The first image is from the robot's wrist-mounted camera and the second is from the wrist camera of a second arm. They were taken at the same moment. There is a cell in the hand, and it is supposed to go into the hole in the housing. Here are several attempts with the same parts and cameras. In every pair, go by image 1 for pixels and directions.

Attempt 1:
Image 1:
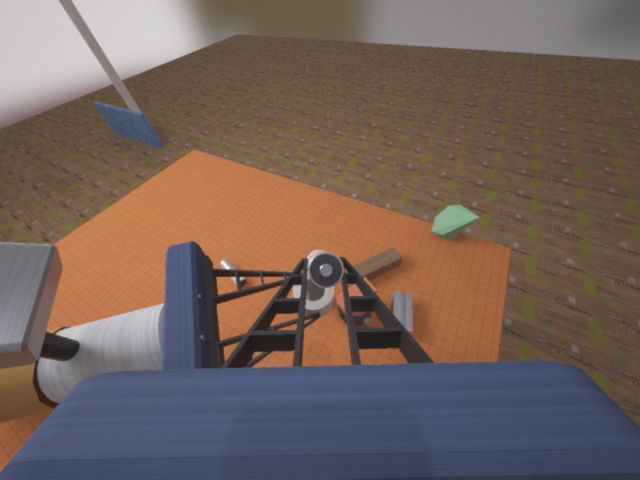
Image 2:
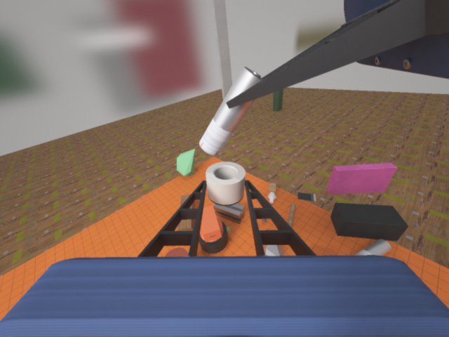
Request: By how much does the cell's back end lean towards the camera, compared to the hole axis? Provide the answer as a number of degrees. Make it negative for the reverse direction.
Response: +32

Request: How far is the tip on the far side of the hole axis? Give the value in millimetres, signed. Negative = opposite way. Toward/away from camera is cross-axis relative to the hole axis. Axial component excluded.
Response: +16.5

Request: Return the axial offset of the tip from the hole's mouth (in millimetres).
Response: 20.6

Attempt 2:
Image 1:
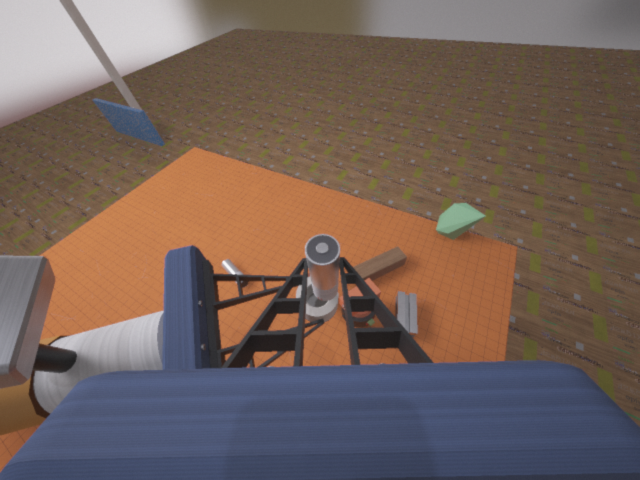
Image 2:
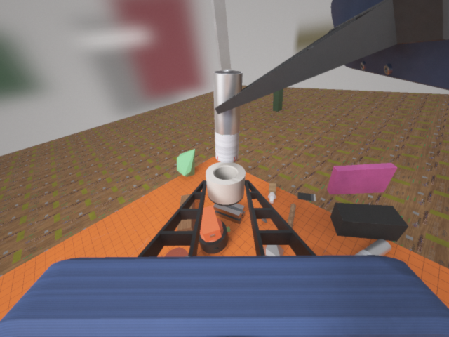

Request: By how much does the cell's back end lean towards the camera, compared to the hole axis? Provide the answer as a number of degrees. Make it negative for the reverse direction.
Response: +1

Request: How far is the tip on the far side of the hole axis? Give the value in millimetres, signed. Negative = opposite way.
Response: +0.4

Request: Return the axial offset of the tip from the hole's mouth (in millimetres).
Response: 11.9
